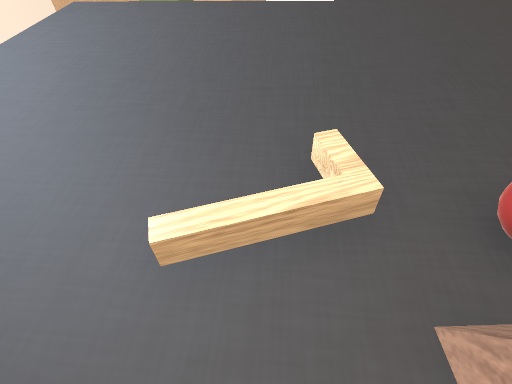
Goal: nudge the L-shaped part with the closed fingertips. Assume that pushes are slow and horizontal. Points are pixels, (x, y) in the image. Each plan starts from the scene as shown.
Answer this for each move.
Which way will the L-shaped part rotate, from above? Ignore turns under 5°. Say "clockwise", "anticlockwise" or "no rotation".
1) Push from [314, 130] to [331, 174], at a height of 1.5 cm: clockwise
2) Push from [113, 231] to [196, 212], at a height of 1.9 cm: no rotation
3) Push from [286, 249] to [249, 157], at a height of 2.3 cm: clockwise
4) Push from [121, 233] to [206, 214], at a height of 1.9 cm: no rotation
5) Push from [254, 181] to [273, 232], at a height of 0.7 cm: anticlockwise
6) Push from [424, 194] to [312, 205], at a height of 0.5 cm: no rotation
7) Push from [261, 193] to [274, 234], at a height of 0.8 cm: anticlockwise
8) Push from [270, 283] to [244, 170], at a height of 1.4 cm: clockwise
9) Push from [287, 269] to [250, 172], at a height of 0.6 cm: clockwise
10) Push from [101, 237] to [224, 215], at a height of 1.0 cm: no rotation
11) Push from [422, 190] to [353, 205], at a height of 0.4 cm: no rotation
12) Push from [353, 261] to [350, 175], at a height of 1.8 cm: anticlockwise
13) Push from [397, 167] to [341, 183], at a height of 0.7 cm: no rotation
